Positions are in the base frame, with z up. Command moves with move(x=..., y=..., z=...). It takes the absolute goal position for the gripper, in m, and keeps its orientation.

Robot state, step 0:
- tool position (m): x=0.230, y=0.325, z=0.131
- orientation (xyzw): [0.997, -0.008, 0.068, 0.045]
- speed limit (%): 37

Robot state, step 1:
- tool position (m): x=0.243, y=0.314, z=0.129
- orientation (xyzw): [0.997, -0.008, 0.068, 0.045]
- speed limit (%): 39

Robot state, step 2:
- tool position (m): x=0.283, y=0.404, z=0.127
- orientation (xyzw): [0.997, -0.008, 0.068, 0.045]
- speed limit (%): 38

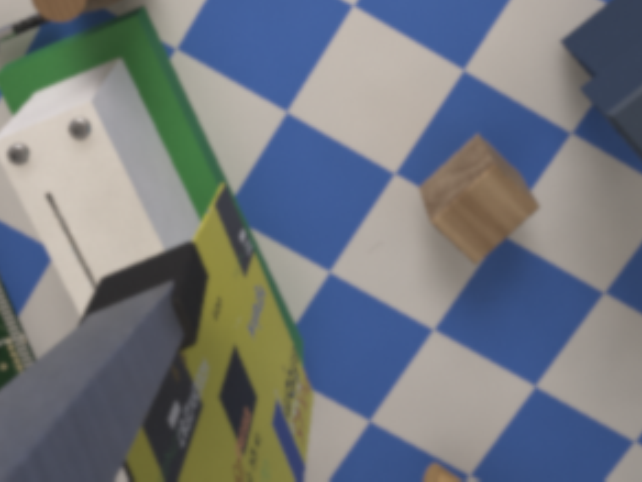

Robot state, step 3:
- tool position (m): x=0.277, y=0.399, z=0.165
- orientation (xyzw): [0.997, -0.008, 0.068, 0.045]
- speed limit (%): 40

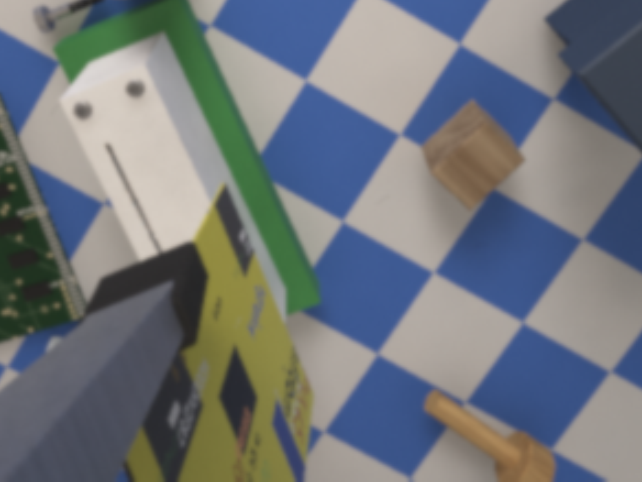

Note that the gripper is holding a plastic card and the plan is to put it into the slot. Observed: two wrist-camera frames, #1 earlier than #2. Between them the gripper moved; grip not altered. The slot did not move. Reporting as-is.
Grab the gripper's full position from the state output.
x=0.277, y=0.399, z=0.165
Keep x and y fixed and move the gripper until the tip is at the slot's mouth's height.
move(x=0.277, y=0.399, z=0.104)
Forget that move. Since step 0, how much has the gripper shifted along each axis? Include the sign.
x=0.047, y=0.074, z=0.034
